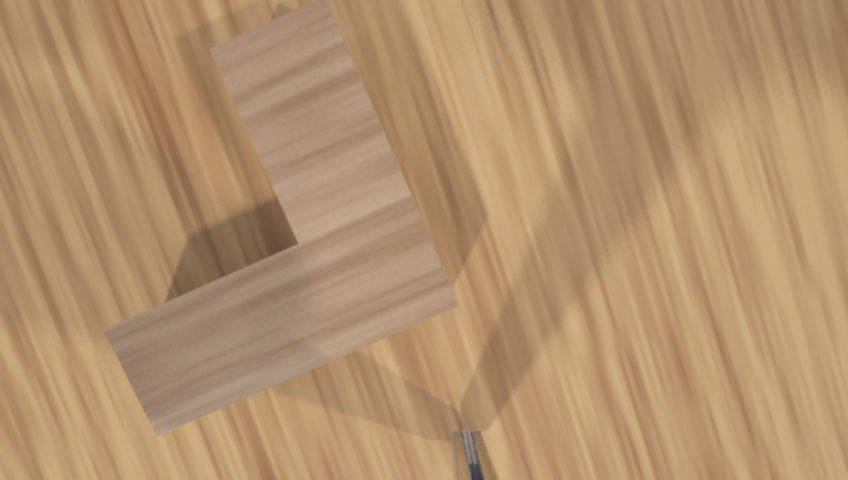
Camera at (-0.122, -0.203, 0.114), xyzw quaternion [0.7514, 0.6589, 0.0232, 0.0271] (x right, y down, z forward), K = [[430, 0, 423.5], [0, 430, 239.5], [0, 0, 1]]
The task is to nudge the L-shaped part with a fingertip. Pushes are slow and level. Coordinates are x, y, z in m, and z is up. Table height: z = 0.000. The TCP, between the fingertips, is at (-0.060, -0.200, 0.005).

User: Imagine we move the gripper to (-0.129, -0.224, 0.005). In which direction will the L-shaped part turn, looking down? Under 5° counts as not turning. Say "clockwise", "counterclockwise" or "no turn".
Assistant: counterclockwise

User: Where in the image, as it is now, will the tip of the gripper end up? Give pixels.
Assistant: (340, 192)

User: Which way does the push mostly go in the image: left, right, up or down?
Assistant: up

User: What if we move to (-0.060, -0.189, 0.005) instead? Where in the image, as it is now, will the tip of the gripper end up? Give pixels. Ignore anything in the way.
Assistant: (507, 438)
